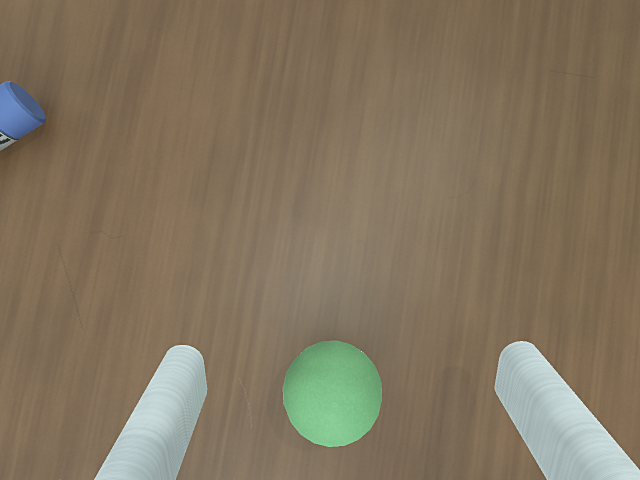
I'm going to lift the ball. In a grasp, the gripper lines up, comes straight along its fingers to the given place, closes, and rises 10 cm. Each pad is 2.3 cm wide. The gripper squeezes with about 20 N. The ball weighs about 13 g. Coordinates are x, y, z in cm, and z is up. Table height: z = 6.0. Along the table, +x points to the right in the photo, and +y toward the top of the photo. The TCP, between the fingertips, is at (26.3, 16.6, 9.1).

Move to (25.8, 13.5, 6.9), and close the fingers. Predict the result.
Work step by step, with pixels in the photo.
Open fingertips: (205, 445) and (456, 442)
Their height above the table: 0.9 cm
Way in: clear.
The fingers overlap it by 1.2 cm from their tips.
They meet a corner or a slope.
That's too steep for friction to hold.
Answer: It slips out as the fingers close.

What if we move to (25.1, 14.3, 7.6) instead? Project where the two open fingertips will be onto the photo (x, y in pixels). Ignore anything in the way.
(180, 431) and (443, 428)
